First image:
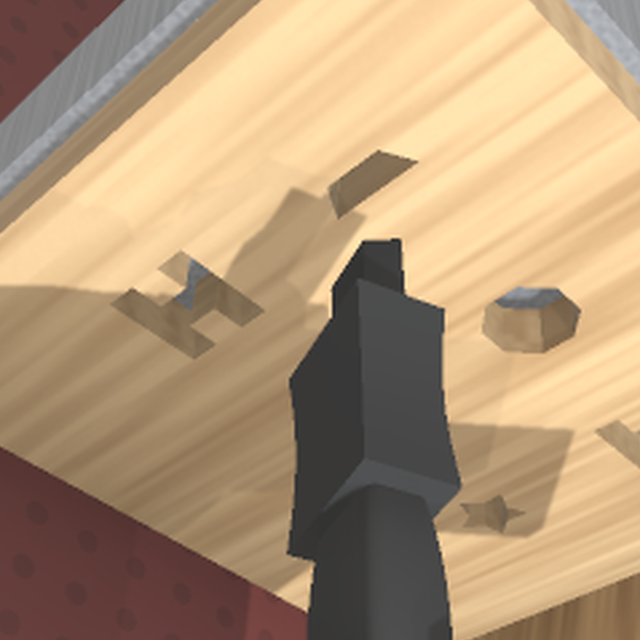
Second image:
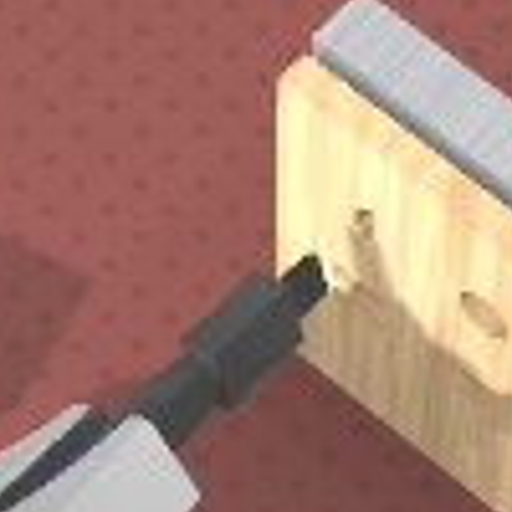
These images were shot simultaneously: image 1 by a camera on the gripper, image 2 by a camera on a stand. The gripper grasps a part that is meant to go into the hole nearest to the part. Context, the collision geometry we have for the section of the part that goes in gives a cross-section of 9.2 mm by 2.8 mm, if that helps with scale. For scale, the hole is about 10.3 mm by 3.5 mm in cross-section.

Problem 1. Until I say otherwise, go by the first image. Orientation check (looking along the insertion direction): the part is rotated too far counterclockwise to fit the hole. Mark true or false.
True

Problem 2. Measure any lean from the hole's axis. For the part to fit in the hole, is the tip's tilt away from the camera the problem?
Yes

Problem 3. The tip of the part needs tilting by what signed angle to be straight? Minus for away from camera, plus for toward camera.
+2°

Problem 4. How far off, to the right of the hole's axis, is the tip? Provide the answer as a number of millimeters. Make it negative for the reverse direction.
0.0
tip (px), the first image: [361, 268]
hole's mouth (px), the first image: [364, 180]
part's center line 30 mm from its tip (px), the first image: [372, 557]
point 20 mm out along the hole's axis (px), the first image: [358, 342]
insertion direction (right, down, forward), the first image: [0.04, -0.81, 0.58]
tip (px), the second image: [317, 268]
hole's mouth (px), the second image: [364, 223]
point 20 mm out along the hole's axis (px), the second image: [280, 303]
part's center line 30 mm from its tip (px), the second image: [190, 388]
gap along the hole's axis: 11.4 mm
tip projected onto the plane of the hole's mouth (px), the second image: [364, 222]
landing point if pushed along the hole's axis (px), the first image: [364, 180]
